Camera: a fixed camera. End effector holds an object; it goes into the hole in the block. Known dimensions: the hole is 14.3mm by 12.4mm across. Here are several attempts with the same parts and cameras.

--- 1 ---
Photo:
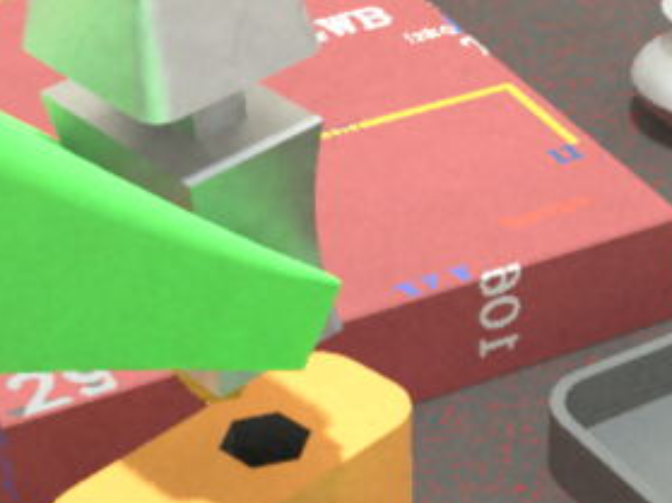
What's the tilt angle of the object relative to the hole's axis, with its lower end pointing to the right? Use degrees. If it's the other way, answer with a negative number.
+2
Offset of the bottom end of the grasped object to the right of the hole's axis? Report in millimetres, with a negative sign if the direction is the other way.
-6.0
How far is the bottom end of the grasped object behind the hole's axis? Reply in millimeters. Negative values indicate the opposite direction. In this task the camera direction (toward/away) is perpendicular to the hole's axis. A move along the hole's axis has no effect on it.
+1.5
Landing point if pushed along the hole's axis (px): (224, 436)
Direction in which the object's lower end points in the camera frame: [0.01, 0.75, 0.66]

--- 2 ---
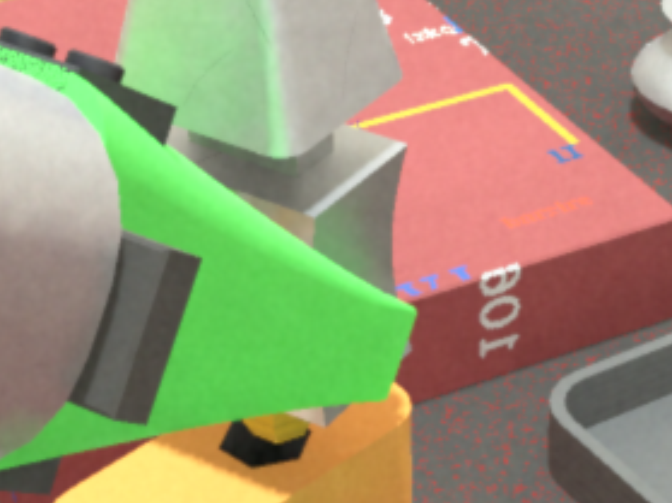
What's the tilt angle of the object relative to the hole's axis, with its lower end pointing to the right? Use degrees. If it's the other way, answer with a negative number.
0
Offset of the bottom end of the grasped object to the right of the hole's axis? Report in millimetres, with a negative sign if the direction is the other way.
+2.3
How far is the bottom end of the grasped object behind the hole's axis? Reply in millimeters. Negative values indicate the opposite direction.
-0.4
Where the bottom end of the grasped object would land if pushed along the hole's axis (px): (280, 440)
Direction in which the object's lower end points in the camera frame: [-0.03, 0.77, 0.63]

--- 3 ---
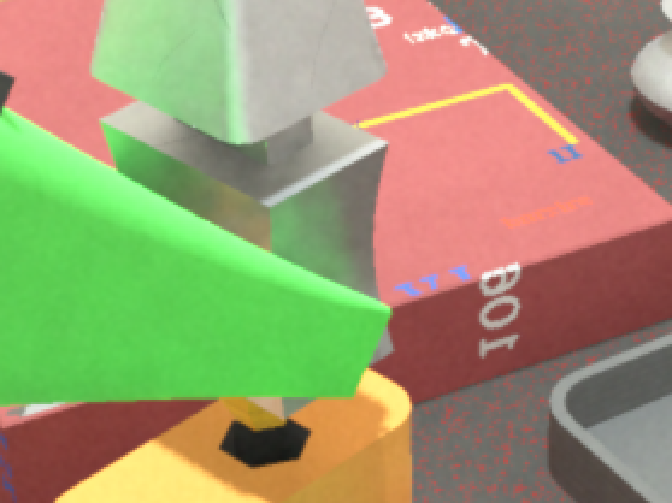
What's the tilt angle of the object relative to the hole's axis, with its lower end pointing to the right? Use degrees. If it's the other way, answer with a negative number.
0
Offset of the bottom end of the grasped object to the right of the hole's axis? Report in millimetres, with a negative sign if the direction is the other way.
0.0
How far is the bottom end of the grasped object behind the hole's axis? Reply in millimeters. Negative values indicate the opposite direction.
0.0
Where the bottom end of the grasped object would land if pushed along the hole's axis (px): (265, 439)
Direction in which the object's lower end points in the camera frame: [-0.03, 0.77, 0.63]

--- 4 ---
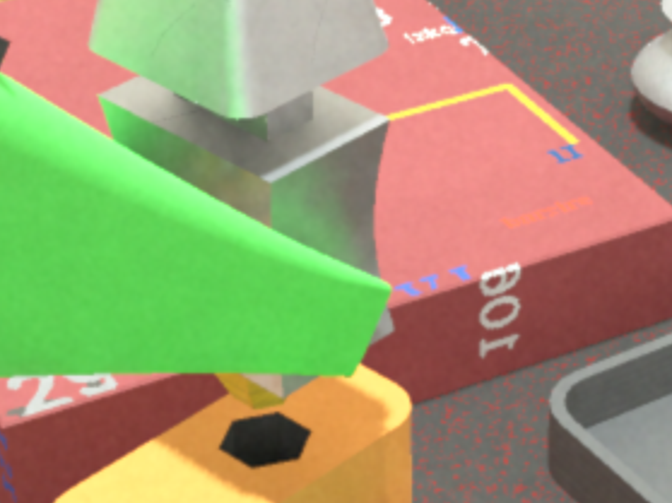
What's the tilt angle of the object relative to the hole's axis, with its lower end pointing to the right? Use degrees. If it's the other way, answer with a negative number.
0
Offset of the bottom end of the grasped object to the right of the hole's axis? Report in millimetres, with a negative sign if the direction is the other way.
+0.1
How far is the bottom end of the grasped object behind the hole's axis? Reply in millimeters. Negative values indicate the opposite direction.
-0.1
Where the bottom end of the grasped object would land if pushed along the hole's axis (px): (266, 440)
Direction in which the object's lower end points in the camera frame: [-0.03, 0.77, 0.63]

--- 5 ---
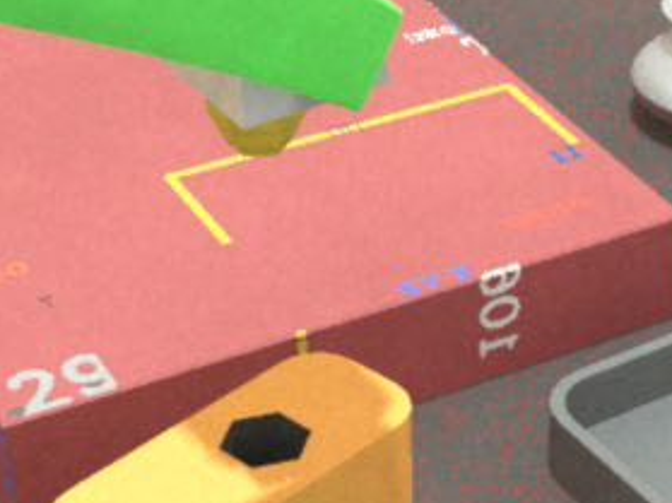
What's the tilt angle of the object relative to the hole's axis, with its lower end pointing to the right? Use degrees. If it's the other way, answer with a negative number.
0
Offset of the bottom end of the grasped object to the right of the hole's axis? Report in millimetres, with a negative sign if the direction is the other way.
+2.0
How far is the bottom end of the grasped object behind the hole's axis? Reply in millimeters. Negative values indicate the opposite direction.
+1.9
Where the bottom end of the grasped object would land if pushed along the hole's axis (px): (278, 431)
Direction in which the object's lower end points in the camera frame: [-0.03, 0.77, 0.63]

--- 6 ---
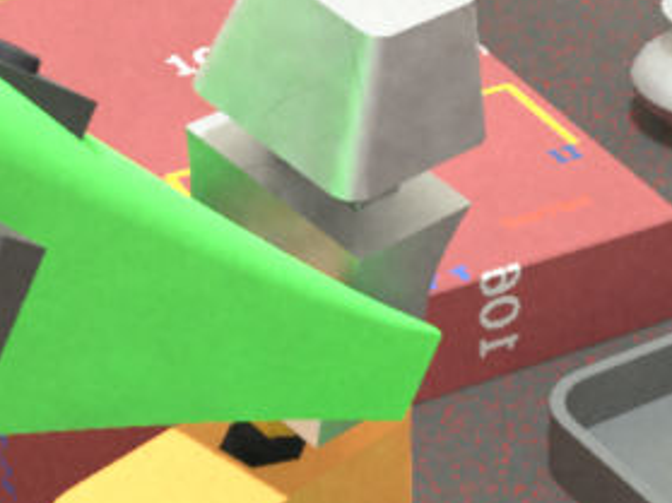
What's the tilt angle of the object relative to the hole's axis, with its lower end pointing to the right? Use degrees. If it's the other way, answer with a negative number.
-11
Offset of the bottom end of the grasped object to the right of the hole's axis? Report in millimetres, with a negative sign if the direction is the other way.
+1.8
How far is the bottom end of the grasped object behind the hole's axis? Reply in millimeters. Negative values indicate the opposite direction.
+0.6
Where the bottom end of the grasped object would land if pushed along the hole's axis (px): (277, 436)
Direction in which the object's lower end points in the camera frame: [-0.24, 0.69, 0.68]

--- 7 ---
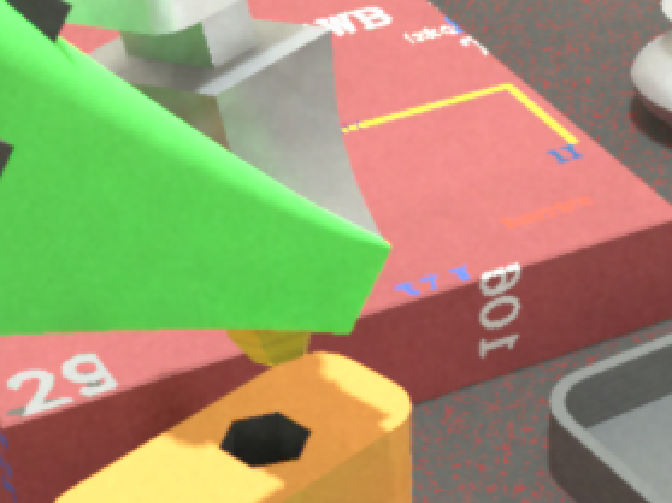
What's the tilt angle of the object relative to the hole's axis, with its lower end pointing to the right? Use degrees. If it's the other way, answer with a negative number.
+11
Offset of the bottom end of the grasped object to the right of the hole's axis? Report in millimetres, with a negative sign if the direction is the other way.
+3.3
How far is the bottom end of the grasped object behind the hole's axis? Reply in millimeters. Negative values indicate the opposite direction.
+3.0
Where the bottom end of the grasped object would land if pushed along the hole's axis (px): (286, 426)
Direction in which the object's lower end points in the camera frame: [0.19, 0.83, 0.53]

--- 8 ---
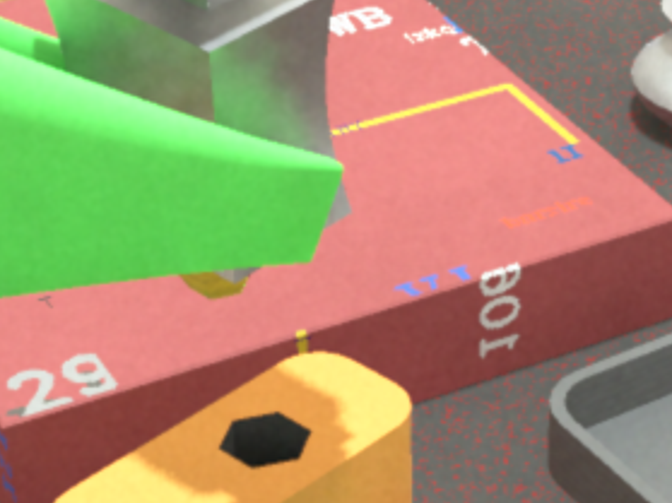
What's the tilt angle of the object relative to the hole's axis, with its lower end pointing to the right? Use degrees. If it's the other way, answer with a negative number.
+2
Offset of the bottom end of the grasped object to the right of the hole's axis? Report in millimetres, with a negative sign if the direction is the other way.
-4.8
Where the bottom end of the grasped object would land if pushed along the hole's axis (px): (232, 439)
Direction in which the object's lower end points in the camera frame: [-0.01, 0.75, 0.66]
